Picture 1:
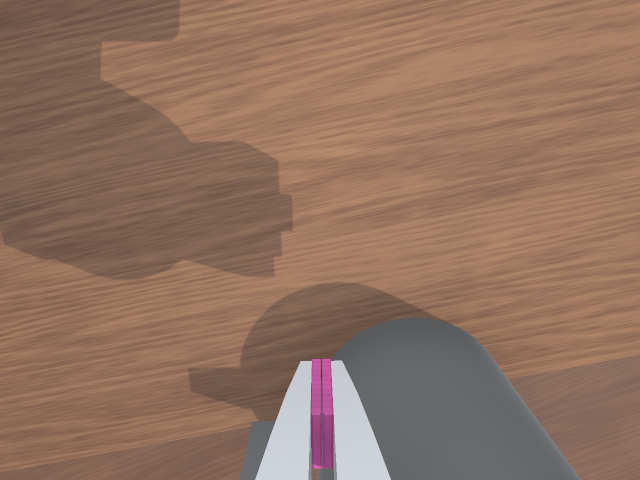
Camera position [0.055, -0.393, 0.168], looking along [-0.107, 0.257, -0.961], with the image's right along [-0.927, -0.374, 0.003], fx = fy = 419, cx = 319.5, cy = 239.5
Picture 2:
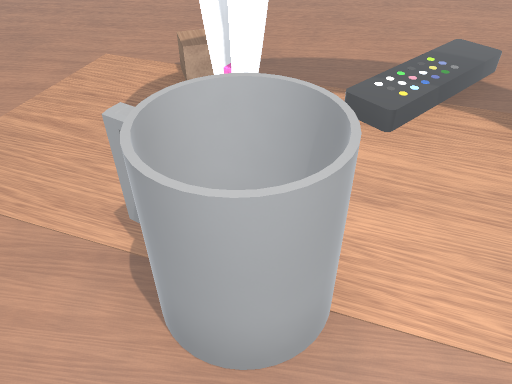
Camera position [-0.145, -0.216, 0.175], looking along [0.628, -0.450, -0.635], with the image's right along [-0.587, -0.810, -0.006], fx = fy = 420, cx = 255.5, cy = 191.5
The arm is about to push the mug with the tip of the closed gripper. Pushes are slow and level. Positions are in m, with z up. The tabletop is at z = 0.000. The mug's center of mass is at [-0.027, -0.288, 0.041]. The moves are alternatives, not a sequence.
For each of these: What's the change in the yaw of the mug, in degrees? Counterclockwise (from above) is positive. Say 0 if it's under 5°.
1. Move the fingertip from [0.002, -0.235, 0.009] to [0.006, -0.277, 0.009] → -28
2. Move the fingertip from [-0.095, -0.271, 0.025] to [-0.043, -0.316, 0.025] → 44
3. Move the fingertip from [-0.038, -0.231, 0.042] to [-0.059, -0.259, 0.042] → 21
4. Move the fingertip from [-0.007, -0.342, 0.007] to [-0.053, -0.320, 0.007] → -36
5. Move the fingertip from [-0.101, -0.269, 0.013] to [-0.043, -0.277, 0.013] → -15
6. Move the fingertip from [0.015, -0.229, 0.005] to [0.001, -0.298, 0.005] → -42
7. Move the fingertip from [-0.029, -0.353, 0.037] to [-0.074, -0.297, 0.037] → -43
